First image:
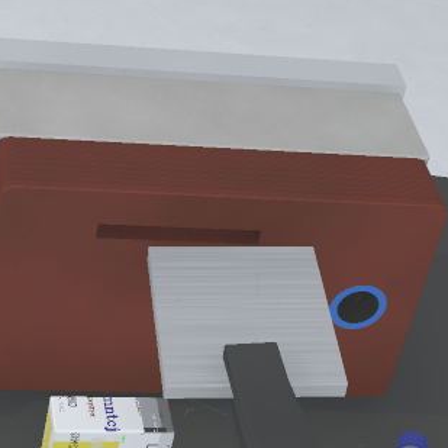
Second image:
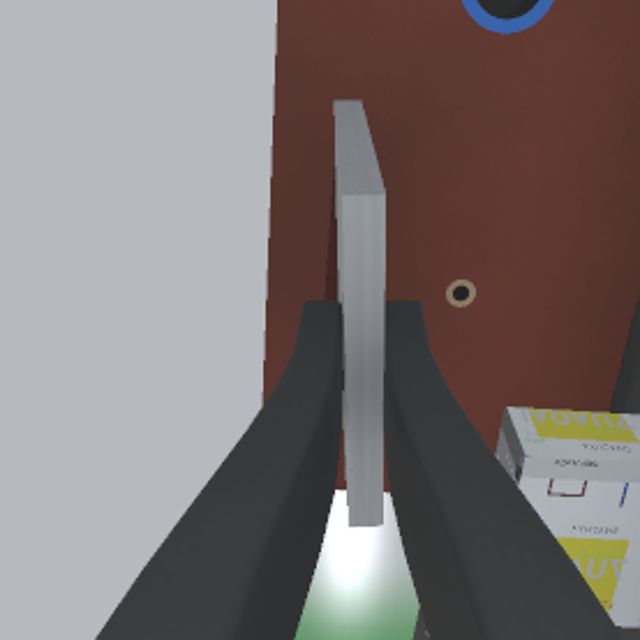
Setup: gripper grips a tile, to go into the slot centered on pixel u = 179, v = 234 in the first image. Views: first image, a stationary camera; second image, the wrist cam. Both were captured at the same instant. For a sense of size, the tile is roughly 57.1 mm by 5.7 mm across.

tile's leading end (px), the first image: (230, 252)
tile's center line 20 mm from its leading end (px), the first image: (237, 293)
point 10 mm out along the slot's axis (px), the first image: (183, 253)
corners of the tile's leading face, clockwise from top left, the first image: (148, 246), (313, 246), (310, 258), (147, 258)
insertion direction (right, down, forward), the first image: [-0.13, -0.56, 0.82]
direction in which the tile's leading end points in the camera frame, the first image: [-0.08, -0.59, 0.80]
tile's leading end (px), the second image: (349, 227)
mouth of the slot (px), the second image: (338, 284)
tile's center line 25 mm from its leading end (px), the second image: (354, 272)
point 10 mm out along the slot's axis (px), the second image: (337, 300)
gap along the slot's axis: 7 mm
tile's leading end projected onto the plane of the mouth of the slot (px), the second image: (349, 218)
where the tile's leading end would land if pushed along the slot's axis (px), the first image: (226, 239)

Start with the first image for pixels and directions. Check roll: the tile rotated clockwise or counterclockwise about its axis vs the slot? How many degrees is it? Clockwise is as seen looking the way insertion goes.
5° counterclockwise

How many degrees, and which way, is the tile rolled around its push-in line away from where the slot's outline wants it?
5° counterclockwise.

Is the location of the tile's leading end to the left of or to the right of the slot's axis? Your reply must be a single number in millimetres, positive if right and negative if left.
16

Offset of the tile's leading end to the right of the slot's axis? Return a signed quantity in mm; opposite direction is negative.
16

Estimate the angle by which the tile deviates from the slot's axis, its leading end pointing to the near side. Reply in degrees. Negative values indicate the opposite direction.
1

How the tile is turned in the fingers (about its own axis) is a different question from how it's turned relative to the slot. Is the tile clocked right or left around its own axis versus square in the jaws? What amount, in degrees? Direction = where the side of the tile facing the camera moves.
0°

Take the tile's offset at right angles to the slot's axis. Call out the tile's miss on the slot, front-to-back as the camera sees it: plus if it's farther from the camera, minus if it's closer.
+8 mm

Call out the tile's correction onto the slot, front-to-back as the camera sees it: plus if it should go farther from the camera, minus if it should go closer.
-8 mm

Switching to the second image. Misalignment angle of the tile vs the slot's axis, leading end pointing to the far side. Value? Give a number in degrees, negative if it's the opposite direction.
-3

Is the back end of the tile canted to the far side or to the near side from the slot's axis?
far side
